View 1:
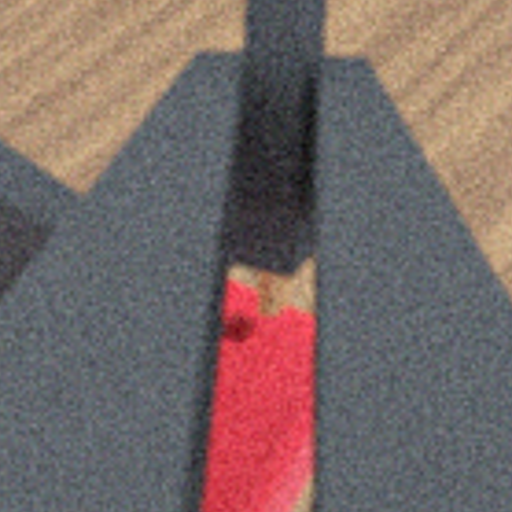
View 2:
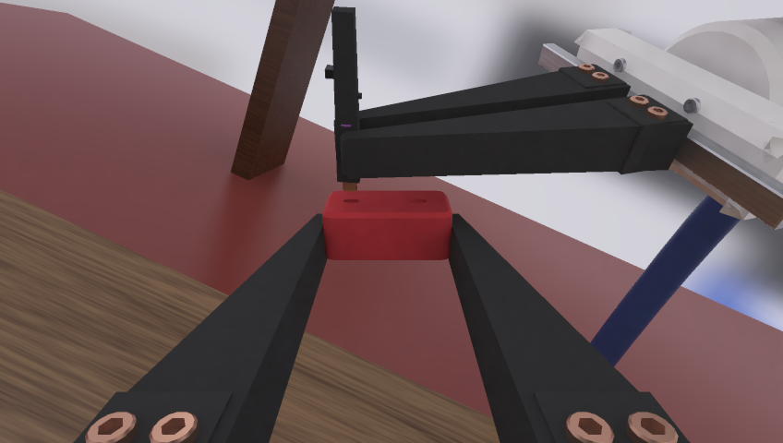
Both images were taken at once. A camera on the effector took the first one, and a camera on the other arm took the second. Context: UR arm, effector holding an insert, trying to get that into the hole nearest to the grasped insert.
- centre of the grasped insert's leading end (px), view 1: [274, 305]
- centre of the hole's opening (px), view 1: [238, 326]
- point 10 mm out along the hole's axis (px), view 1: [272, 231]
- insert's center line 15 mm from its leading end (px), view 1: [280, 148]
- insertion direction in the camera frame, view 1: [-0.32, 0.89, 0.34]
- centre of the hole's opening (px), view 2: [351, 200]
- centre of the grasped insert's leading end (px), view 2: [349, 189]
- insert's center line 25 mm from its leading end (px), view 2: [347, 119]
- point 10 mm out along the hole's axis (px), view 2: [350, 171]
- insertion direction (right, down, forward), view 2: [0.00, 0.90, 0.43]
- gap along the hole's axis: 0.0030 m
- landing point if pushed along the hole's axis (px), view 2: [350, 198]
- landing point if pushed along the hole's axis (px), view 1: [264, 333]

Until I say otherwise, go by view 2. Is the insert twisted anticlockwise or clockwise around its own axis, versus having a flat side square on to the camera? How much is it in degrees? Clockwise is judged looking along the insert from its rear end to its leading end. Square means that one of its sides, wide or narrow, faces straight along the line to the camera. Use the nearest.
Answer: Unclear from this view: somewhere between 14 degrees clockwise and 18 degrees anticlockwise. A closer look or another angle would help.

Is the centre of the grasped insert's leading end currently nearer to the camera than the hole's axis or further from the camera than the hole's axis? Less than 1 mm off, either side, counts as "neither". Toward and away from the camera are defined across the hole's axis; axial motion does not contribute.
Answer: further

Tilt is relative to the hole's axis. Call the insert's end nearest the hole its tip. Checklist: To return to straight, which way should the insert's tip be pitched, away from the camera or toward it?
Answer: The tip should be pitched 16° toward the camera.

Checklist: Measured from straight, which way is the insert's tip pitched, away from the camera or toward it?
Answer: The tip is pitched 16° away from the camera.

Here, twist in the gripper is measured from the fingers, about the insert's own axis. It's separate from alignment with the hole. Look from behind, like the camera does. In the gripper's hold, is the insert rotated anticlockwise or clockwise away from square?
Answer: It's rotated clockwise by 19 degrees.

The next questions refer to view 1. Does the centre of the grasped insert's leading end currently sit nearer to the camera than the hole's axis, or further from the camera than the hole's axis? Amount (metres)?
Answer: 0.0004 m further

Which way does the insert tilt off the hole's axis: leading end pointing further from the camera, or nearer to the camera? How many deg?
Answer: 0 degrees

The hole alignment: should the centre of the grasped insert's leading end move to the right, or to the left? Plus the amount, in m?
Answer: 0.0023 m left

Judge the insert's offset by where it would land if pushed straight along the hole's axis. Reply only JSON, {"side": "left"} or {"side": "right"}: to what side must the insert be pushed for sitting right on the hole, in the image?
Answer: {"side": "left"}
